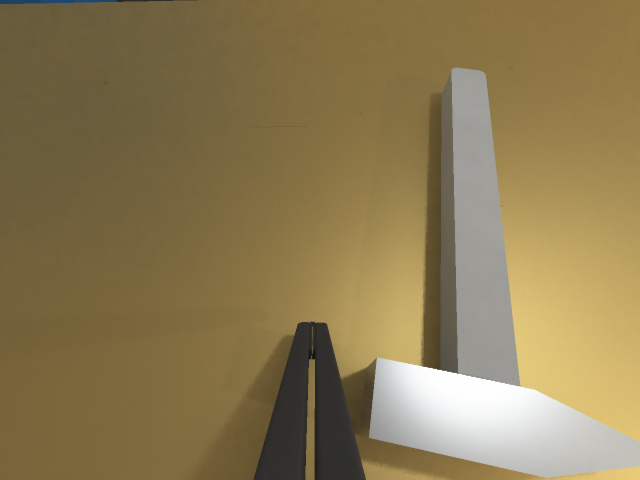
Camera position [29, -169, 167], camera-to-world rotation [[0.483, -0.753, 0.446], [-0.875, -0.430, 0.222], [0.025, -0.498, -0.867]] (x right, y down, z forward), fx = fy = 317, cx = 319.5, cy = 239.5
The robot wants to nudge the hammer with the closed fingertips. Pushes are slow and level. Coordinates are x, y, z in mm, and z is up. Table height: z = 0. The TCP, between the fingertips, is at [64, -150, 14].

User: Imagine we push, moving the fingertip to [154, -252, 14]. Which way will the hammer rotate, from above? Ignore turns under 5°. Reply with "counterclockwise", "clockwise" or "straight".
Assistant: clockwise

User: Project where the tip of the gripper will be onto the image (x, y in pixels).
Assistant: [560, 272]
